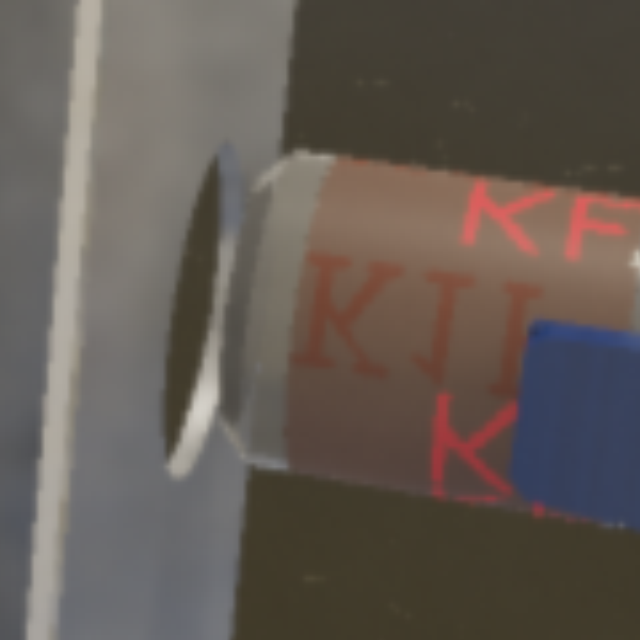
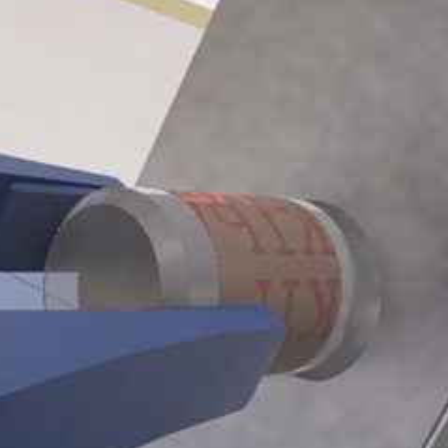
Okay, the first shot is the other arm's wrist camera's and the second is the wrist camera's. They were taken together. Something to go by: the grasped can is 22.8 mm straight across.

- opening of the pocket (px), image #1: (205, 310)
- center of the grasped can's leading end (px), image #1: (247, 303)
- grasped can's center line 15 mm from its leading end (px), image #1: (453, 334)
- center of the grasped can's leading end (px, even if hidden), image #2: (295, 284)
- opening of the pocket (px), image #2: (306, 290)
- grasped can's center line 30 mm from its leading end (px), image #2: (127, 288)
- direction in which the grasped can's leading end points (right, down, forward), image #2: [0.59, 0.05, 0.81]
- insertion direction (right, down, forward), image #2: [0.59, 0.05, 0.81]
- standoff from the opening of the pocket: 3 mm
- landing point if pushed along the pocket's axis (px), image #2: (309, 284)
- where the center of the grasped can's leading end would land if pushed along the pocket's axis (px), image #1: (206, 296)
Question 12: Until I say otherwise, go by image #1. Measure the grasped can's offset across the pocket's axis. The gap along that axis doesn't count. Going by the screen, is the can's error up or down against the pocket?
The error is up on the screen.
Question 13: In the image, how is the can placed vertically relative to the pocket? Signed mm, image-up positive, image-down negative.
+1 mm
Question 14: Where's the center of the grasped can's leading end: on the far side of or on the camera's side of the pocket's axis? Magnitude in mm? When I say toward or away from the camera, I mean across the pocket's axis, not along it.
0 mm
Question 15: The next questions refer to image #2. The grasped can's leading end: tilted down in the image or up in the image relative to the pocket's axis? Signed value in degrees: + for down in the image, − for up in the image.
0
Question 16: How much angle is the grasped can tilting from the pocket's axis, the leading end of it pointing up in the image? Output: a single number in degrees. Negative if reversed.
0
